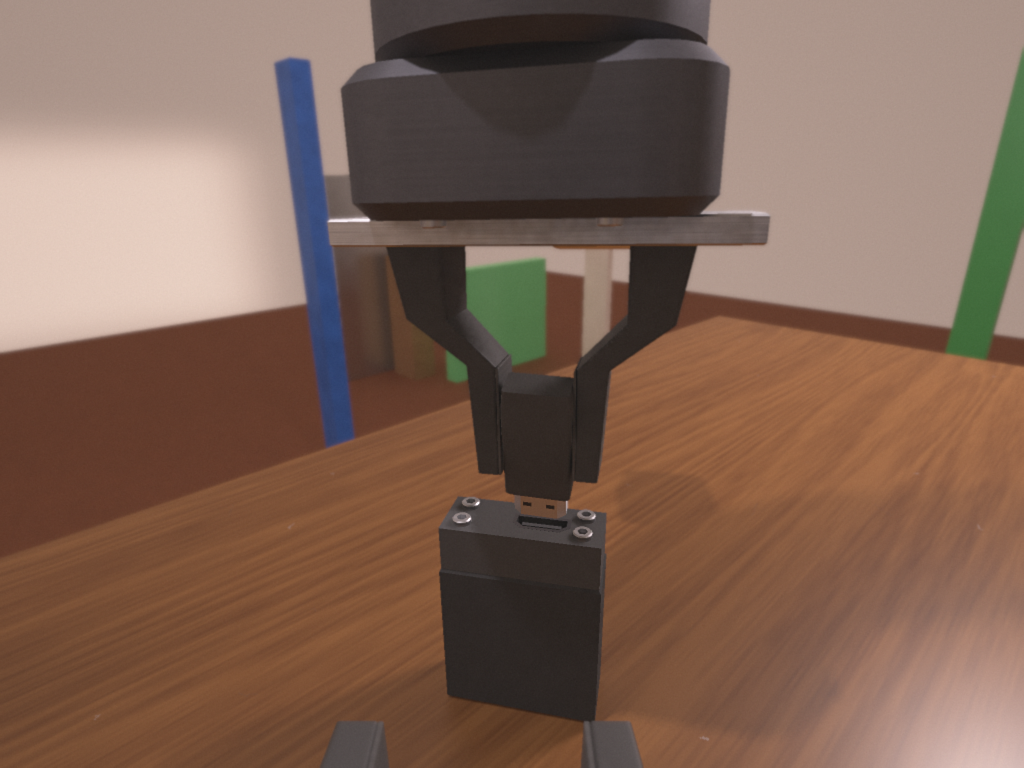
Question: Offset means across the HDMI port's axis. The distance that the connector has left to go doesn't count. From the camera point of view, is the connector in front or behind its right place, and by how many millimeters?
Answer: In front, 4.6 mm

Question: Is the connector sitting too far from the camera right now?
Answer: No

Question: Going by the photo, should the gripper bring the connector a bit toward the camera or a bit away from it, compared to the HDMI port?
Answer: A bit away from the camera, 4.6 mm.

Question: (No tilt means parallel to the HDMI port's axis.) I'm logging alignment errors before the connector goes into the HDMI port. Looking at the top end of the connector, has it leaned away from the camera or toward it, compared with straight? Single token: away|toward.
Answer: toward

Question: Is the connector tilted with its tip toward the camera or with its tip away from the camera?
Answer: It's tilted 14° with its tip away from the camera.
